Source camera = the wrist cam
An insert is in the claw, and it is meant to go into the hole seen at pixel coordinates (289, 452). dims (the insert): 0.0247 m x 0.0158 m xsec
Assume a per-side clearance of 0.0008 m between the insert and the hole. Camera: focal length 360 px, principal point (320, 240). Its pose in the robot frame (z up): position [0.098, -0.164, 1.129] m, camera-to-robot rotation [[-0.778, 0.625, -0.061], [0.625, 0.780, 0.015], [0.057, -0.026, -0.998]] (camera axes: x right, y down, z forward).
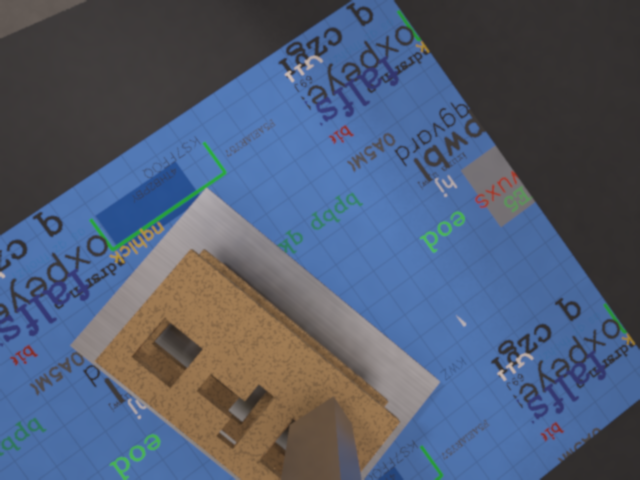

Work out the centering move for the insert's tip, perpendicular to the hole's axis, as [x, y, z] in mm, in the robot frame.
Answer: [22.3, 4.1, 0.0]

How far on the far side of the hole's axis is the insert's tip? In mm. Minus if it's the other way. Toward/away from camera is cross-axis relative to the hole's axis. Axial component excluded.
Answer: -16.7

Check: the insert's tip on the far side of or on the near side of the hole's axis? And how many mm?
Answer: 16.7 mm to the near side

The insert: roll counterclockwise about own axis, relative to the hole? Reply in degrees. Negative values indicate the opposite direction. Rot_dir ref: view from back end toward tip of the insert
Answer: -16.8

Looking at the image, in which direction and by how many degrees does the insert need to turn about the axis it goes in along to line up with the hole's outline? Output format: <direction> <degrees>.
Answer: counterclockwise 16.8

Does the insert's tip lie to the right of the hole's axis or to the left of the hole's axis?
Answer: right

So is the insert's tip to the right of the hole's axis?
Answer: yes

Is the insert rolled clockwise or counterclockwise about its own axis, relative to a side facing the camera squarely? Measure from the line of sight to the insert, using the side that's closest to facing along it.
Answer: counterclockwise

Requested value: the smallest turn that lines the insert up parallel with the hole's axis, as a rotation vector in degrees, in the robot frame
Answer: [-1, -3, 0]

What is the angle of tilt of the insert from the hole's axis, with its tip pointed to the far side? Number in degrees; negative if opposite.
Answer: -1.4

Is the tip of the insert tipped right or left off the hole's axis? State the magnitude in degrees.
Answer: 3.3° right

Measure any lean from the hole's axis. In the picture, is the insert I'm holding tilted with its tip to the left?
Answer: No

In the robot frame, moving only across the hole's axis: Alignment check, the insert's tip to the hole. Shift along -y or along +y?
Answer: +y

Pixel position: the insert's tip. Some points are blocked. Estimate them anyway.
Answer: (320, 424)

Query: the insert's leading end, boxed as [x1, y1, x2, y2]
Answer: [289, 396, 352, 452]

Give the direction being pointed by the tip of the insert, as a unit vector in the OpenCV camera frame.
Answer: [0.00, 0.00, 1.00]

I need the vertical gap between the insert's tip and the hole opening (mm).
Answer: 8.4

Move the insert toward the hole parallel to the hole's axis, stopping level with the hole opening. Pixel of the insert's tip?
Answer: (319, 416)

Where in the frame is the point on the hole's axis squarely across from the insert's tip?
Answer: (289, 462)

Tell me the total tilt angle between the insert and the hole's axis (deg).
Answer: 3.6
